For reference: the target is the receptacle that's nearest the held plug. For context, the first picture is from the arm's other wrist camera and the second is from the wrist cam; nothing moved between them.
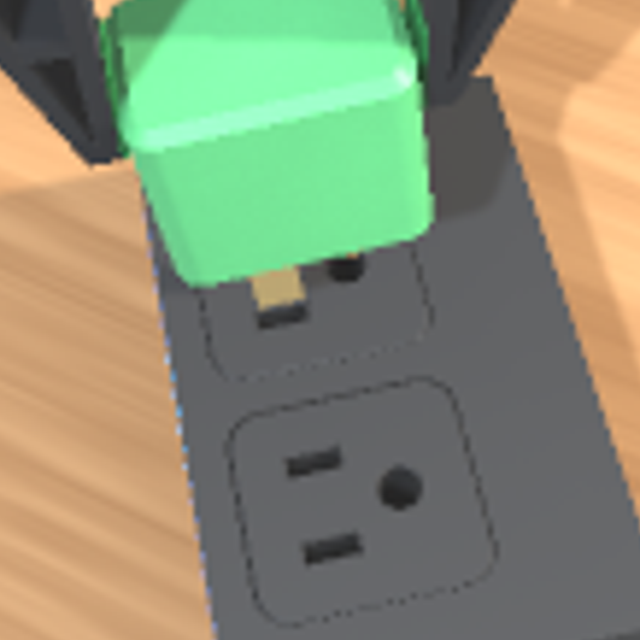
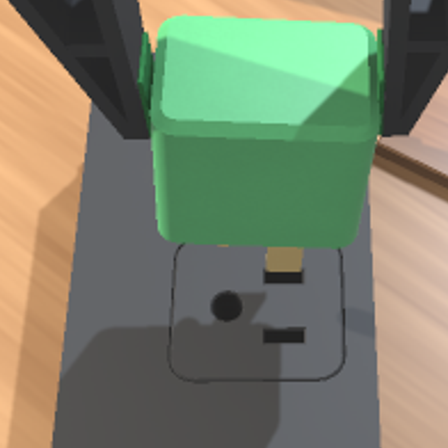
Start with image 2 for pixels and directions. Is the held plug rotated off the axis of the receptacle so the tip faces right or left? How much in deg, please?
3° left
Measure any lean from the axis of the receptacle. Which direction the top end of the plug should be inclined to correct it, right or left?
It should be inclined to the left.
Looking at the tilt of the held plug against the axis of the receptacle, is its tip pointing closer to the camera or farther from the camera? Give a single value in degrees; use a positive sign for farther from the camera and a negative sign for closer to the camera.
0
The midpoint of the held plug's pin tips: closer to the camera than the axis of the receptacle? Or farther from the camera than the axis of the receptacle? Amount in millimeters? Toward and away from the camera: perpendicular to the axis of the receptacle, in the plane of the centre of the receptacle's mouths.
6.0 mm farther
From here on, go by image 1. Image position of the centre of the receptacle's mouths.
(306, 272)
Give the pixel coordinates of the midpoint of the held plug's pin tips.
(308, 253)
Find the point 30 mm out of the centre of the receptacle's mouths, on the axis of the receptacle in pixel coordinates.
(293, 165)
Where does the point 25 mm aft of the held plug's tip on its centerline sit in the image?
(285, 158)
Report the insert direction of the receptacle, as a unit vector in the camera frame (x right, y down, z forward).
[0.04, 0.57, 0.82]
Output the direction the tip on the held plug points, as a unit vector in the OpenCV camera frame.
[0.10, 0.56, 0.83]
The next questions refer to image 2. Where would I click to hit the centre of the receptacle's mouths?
(257, 305)
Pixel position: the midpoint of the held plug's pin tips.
(255, 237)
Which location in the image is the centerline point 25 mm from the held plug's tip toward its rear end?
(260, 165)
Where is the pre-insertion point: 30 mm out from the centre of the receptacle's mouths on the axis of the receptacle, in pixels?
(253, 228)
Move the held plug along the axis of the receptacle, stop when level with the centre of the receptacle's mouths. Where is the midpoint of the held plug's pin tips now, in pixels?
(258, 278)
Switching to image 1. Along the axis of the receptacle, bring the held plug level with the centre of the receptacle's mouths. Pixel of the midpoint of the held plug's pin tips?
(315, 306)
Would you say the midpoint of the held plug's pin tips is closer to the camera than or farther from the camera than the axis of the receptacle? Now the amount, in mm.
6.0 mm closer
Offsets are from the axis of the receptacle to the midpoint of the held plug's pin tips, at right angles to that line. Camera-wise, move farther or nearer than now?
Farther
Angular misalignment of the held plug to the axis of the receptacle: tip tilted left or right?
Right
